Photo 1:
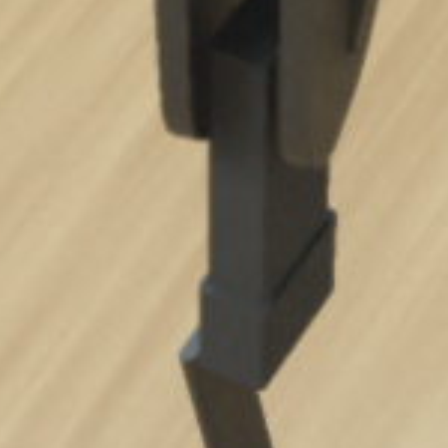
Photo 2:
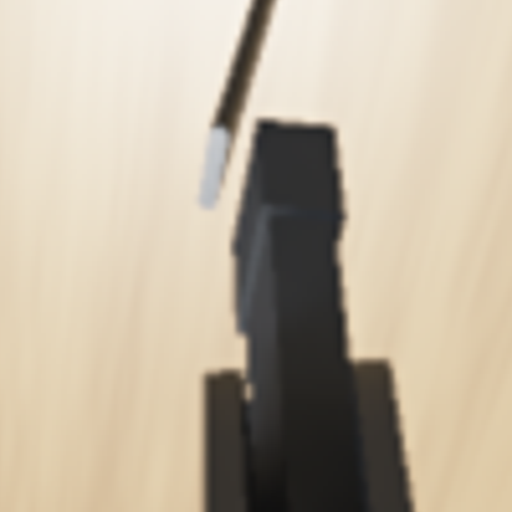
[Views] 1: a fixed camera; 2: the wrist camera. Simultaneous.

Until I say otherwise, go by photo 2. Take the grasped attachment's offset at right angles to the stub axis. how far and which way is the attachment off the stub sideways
5 mm right
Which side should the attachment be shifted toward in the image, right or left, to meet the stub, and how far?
Left, 5 mm
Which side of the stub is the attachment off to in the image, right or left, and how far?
Right, 5 mm
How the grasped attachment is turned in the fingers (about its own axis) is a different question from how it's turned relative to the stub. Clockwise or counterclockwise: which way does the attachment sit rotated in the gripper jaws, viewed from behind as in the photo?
Clockwise
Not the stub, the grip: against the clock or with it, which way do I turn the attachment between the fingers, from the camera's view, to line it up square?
against
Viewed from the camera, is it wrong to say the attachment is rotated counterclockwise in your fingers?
Yes
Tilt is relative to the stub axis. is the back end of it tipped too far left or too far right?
right
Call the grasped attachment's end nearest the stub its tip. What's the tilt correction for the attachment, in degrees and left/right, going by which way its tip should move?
12° right
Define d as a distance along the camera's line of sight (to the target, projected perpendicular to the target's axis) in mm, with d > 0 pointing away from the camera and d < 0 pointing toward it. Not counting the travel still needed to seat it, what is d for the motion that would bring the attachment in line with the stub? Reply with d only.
1
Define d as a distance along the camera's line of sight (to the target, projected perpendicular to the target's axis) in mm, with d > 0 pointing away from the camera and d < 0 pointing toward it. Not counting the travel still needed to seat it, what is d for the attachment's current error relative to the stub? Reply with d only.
-1
